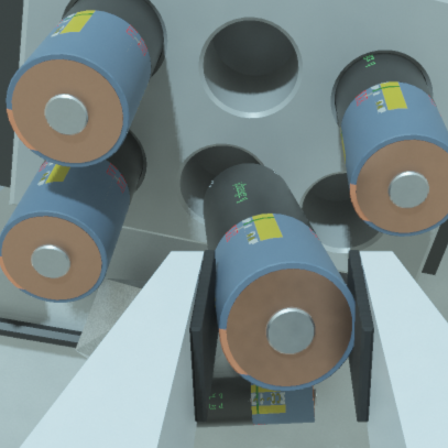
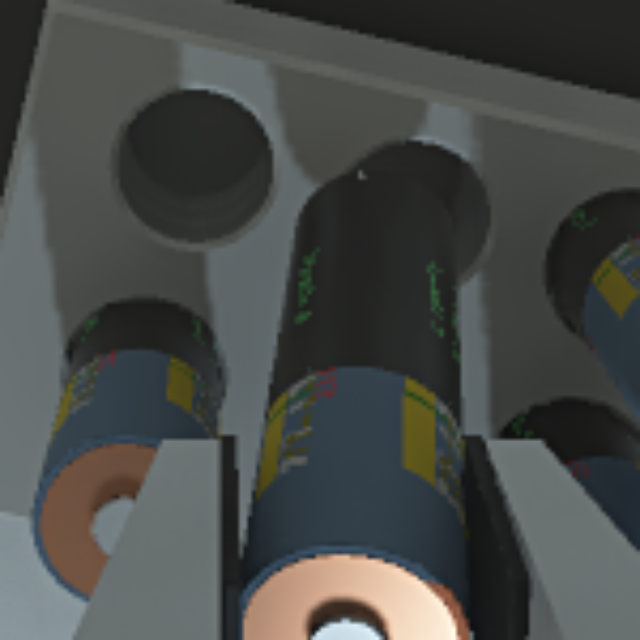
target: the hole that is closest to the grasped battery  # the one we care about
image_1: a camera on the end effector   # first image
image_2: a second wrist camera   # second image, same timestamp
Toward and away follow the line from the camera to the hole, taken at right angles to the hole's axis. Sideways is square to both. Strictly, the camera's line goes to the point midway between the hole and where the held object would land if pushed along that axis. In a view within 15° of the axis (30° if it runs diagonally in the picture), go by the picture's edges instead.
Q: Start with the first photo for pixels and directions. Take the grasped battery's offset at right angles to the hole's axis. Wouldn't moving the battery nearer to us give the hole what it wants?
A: No
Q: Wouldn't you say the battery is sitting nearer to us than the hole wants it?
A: Yes
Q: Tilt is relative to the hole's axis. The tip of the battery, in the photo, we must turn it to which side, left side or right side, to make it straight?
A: right
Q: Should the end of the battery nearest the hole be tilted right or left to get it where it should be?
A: right
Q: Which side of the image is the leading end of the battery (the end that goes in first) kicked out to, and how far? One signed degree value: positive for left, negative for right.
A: 6°
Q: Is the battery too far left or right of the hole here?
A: right
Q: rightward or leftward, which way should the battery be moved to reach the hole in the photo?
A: leftward
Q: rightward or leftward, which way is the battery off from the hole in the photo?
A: rightward
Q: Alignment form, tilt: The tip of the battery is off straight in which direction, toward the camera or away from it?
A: The tip is off straight by 15° away from the camera.
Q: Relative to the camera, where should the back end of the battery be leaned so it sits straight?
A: Away from the camera
